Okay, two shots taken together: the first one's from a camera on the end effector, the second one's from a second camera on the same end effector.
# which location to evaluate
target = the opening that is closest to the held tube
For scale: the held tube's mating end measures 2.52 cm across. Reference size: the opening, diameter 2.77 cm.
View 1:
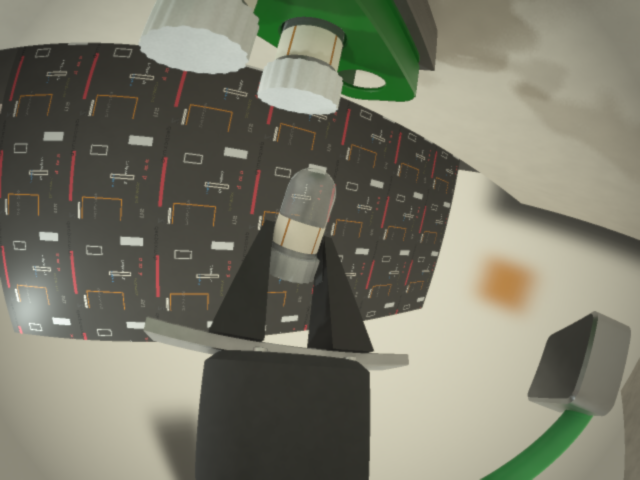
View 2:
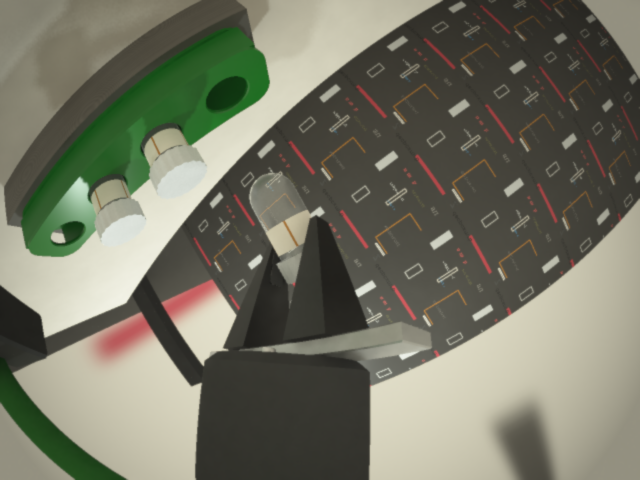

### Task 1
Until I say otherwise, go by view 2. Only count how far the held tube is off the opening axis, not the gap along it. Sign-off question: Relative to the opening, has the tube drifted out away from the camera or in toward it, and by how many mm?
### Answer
Out away from the camera, 7.6 mm
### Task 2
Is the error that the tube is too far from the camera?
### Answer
Yes
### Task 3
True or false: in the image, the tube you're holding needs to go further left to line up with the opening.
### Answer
False
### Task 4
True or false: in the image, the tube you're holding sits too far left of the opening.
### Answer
True
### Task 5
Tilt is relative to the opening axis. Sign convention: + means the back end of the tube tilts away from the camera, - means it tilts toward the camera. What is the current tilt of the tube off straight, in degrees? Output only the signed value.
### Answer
+5
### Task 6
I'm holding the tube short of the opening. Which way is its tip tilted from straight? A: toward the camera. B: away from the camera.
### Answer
A
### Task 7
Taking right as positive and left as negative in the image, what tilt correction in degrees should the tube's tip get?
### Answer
-6°
